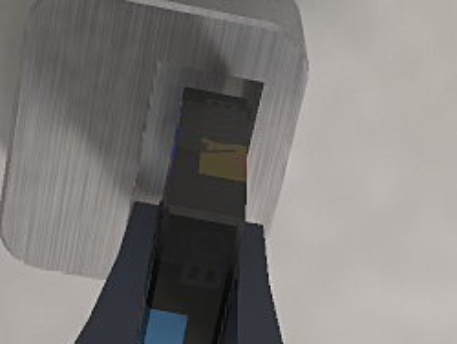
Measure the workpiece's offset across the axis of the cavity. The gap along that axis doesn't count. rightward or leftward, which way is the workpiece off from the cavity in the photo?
rightward
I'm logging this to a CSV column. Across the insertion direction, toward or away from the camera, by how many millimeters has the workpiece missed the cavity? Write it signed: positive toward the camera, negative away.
1.1
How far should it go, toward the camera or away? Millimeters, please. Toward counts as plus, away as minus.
-1.1 mm
